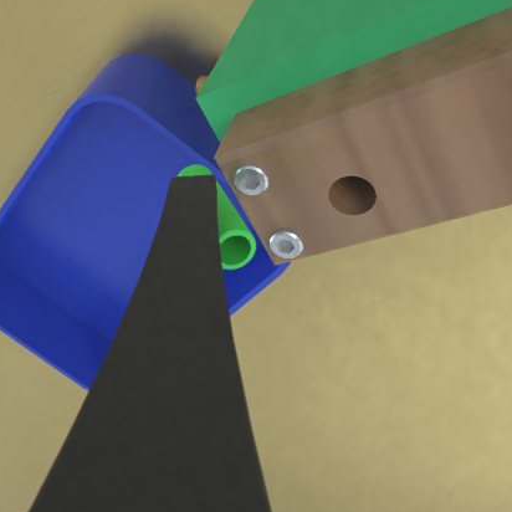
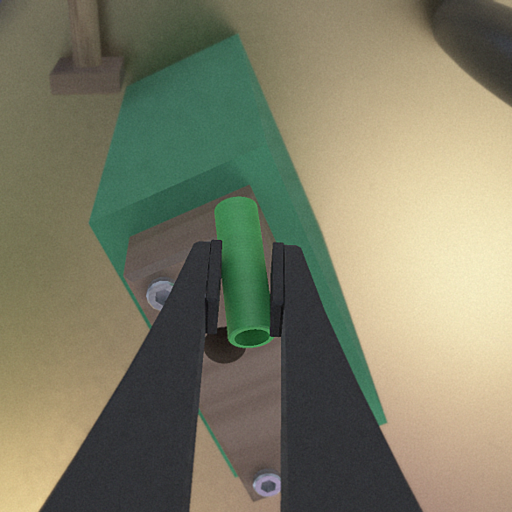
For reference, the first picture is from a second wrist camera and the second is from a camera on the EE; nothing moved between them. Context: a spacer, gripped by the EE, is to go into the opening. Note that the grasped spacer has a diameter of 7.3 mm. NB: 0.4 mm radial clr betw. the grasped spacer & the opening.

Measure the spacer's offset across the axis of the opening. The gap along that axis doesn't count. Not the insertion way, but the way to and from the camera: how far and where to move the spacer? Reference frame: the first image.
7.0 mm closer to the camera
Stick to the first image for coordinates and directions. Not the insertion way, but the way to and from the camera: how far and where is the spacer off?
7.0 mm too far from the camera
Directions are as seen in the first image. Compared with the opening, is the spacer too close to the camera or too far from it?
Too far
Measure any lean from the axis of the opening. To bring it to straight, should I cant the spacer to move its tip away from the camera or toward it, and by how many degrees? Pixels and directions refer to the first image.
Tip toward the camera, 15°
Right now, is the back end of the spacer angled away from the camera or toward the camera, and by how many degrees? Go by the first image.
Toward the camera, 15 degrees
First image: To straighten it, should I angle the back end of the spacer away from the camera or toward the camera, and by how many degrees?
Away from the camera, 15 degrees
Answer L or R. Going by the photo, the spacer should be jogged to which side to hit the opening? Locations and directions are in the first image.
R
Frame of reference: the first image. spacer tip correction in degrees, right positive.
28
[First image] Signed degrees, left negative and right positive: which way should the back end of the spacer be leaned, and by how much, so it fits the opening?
-28°
